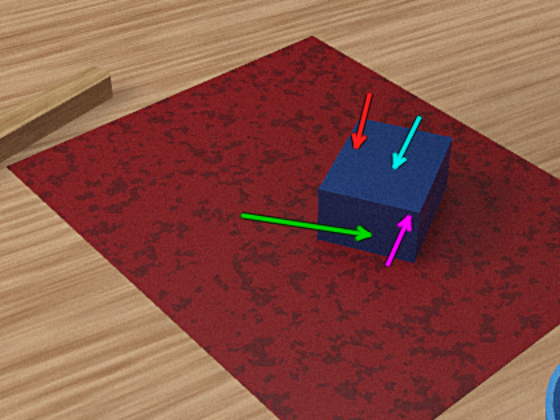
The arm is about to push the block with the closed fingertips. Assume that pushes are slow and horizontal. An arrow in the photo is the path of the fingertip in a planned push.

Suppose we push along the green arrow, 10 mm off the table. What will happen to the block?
It slides, and turns counterclockwise by about 35° (seen from above).

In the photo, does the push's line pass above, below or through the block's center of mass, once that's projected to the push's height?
Below it

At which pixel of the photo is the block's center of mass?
[385, 187]

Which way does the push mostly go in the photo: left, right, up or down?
right

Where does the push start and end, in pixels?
From [243, 215] to [368, 234]
